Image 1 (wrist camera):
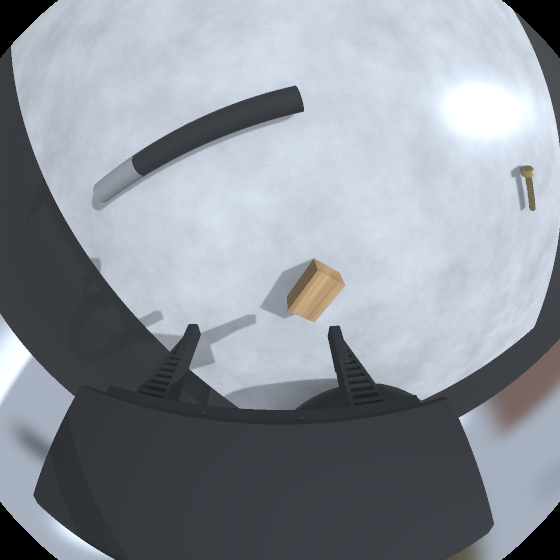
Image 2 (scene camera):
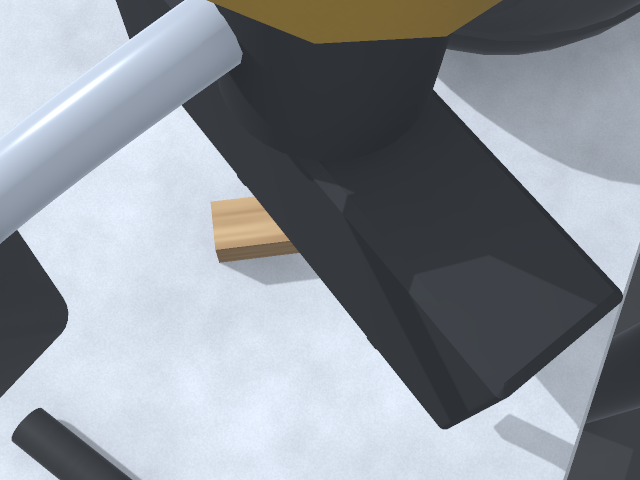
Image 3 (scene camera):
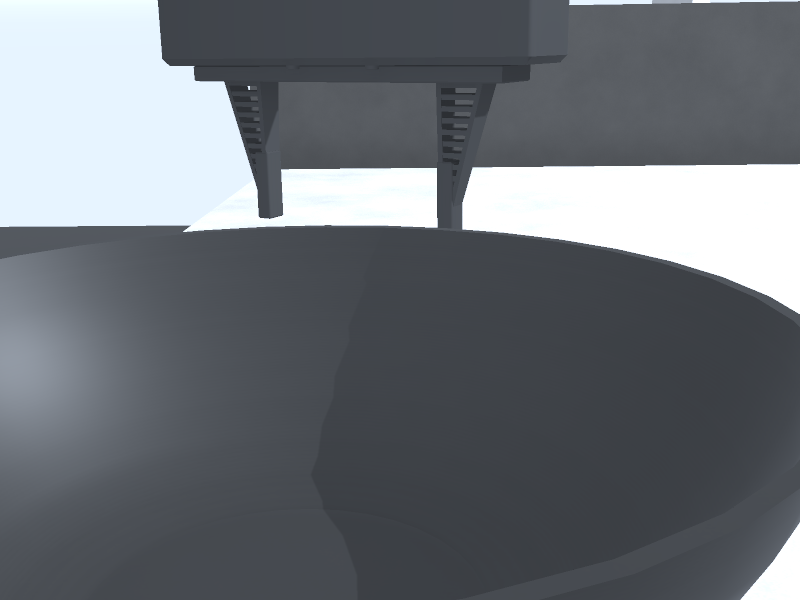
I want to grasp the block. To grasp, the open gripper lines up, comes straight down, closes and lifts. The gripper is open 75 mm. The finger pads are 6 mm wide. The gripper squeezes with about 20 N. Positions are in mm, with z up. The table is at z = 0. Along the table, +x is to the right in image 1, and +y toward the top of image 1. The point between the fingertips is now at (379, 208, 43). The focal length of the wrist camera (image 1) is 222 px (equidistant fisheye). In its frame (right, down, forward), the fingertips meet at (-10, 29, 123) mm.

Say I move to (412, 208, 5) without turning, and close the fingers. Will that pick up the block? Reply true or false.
true
